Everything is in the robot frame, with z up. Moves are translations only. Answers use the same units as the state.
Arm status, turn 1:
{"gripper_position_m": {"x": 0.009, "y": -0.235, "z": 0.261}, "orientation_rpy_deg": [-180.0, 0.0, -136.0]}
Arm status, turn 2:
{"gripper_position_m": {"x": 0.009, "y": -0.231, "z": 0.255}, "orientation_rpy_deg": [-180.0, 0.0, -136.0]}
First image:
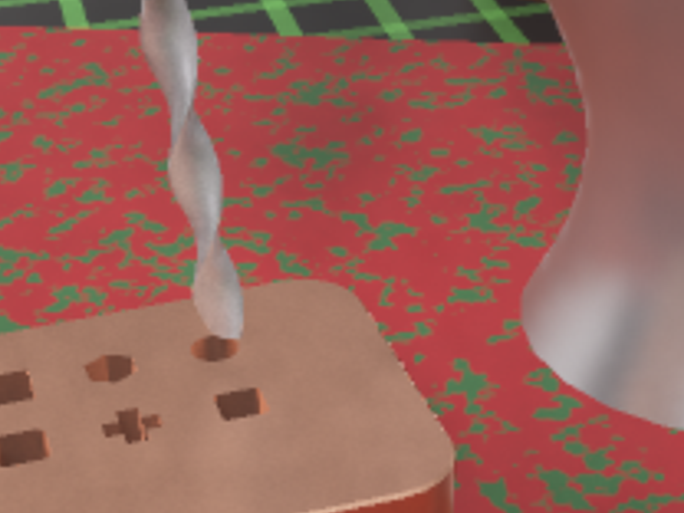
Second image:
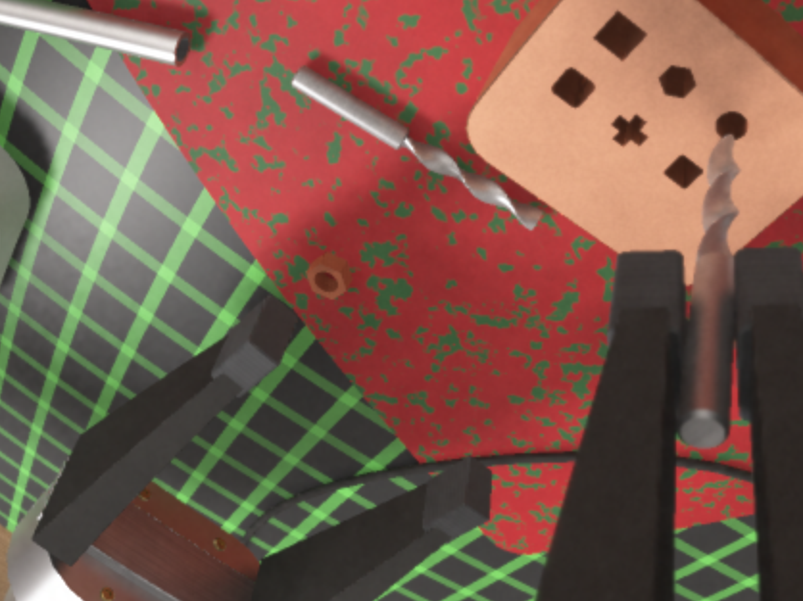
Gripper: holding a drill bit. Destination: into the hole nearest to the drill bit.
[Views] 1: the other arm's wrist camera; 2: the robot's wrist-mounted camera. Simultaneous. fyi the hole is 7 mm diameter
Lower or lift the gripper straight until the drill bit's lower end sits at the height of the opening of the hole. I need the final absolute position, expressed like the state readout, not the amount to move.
{"x": 0.009, "y": -0.231, "z": 0.251}
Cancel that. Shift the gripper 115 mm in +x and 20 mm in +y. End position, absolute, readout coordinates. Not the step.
{"x": 0.124, "y": -0.211, "z": 0.255}
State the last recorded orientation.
[-180.0, 0.0, -136.0]
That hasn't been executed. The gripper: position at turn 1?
{"x": 0.009, "y": -0.235, "z": 0.261}
